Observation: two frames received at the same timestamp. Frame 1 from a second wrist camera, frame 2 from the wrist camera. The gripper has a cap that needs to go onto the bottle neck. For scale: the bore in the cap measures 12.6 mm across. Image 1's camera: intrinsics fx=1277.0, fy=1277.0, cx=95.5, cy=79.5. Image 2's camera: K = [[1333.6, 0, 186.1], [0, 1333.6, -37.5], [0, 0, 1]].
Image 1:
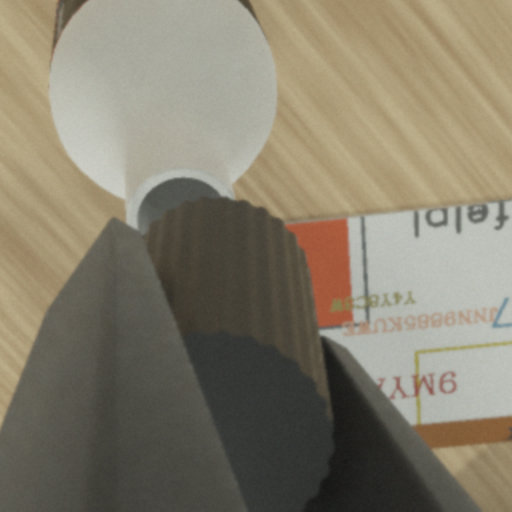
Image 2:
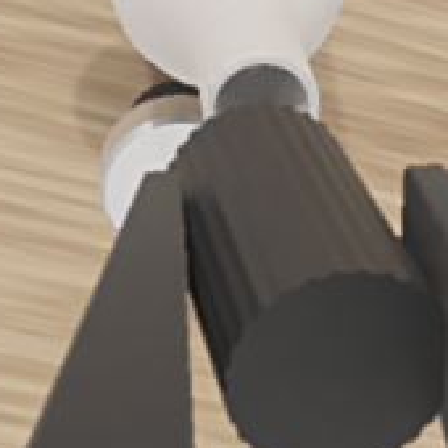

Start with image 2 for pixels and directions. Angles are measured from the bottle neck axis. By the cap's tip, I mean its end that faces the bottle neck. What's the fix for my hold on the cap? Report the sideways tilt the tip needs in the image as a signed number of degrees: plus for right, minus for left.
7°
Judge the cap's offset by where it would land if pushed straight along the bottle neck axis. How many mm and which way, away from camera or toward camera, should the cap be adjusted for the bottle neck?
0.9 mm toward the camera.
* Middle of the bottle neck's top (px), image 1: [182, 219]
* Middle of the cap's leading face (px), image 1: [218, 282]
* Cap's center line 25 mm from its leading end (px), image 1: [215, 412]
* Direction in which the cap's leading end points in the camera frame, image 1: [0.10, -0.26, 0.96]
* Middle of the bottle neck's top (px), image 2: [261, 107]
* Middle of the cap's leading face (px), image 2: [255, 188]
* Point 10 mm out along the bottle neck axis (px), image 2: [272, 152]
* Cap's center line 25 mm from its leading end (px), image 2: [327, 344]
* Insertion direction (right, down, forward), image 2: [-0.06, -0.33, 0.94]
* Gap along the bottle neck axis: 1.46 cm
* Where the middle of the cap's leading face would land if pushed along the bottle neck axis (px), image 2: [240, 120]
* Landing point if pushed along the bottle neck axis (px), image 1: [206, 219]
